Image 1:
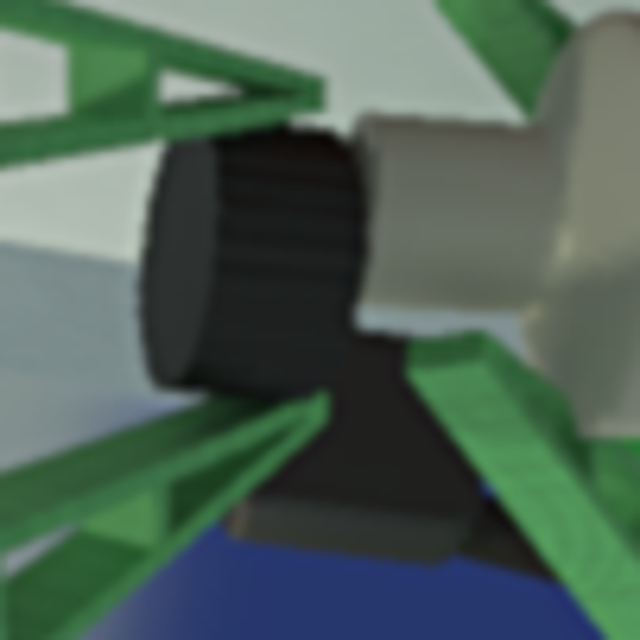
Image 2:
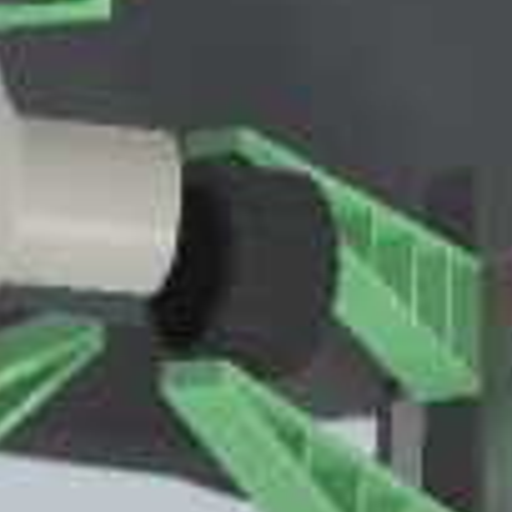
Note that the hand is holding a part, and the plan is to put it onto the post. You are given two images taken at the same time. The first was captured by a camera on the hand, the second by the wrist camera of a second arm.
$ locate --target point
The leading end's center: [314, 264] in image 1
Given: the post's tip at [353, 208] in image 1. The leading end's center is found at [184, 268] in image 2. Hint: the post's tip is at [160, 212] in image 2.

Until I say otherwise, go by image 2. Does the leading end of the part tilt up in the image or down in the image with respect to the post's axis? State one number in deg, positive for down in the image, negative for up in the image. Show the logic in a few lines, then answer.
Leading end at [184, 268]
10 mm back along its center line: [263, 273]
If it were straight, that would be at [269, 273]
The difference has a component of 1.1 px down in the image
At about 8.68 px/mm, that's 1.1 / 8.68 = 0.1 mm
Its back end leans asin(0.1 / 10) = 1° that way, so its leading end points up in the image
Answer: -1
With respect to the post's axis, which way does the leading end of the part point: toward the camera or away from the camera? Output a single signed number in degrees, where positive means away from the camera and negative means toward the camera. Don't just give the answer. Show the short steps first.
Leading end at [184, 268]
10 mm back along its center line: [263, 273]
If it were straight, that would be at [269, 273]
The difference has a component of 4.7 px away from the camera
At about 2.78 px/mm, that's 4.7 / 2.78 = 1.7 mm
Its back end leans asin(1.7 / 10) = 10° that way, so its leading end points toward the camera
Answer: -10
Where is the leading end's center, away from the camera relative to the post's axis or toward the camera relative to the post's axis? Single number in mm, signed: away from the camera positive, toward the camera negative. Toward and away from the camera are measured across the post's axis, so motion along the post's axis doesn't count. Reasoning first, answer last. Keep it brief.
Leading end at [184, 268], post at [160, 212]
Gap along the axis ≈ 3.9 mm
Pushed straight on, it lands at [150, 265]
Its miss has a component of 4.8 px away from the camera
Scale that way ≈ 2.11 px/mm
Offset = 4.8 / 2.11 = 2.3 mm
Answer: 2.3
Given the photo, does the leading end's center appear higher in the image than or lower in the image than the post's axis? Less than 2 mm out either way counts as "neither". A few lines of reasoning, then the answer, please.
Leading end at [184, 268], post at [160, 212]
Gap along the axis ≈ 3.9 mm
Pushed straight on, it lands at [150, 265]
Its miss has a component of 53.7 px down in the image
Scale that way ≈ 8.99 px/mm
Offset = 53.7 / 8.99 = 6.0 mm
Answer: lower
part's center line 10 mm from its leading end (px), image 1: [205, 254]
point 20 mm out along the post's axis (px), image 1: [133, 190]
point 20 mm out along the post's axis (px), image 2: [331, 224]
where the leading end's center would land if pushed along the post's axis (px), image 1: [356, 267]
